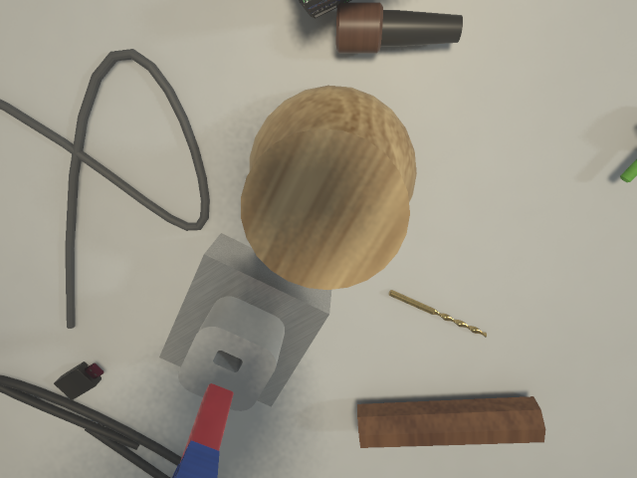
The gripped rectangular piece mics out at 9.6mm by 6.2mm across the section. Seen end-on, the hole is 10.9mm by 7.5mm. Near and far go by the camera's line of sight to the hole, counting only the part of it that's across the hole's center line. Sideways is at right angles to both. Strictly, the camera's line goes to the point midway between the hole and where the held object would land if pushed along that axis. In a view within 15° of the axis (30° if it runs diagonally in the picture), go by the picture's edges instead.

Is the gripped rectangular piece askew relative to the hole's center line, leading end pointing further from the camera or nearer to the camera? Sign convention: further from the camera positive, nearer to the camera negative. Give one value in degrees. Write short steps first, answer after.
Leading end at (218,393)
20 mm back along its center line: (205,436)
If it were straight, that would be at (199,440)
The difference has a component of 5.0 px nearer to the camera
At about 2.2 px/mm, that's 5.0 / 2.2 = 2.3 mm
Its tail end leans asin(2.3 / 20) = 7° that way, so its leading end points further from the camera
So: 7
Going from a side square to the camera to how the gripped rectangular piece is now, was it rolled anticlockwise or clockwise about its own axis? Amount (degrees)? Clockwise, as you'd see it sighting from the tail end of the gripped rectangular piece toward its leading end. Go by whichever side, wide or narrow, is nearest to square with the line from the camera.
9° clockwise
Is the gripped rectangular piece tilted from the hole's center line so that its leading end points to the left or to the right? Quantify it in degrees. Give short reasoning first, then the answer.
Leading end at (218,393)
20 mm back along its center line: (205,436)
If it were straight, that would be at (199,440)
The difference has a component of 4.2 px to the right
At about 3.15 px/mm, that's 4.2 / 3.15 = 1.3 mm
Its tail end leans asin(1.3 / 20) = 4° that way, so its leading end points to the left
So: 4° left
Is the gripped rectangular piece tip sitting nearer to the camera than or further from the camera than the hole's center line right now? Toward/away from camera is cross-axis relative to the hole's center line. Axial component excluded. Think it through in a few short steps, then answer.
Leading end at (218,393), hole at (227,361)
Gap along the axis ≈ 14.7 mm
Pushed straight in, it lands at (230,366)
Its miss has a component of 3.9 px further from the camera
Scale that way ≈ 1.96 px/mm
Offset = 3.9 / 1.96 = 2.0 mm
So: Further
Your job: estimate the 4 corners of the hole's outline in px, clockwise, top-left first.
(218,349), (244,360), (236,373), (211,362)
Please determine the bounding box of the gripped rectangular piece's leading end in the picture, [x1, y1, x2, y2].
[203, 382, 234, 404]
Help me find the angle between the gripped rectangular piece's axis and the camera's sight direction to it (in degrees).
41
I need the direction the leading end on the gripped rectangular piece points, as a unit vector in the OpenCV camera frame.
[-0.03, -0.31, 0.95]
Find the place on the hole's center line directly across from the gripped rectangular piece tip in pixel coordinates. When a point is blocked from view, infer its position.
(216,388)
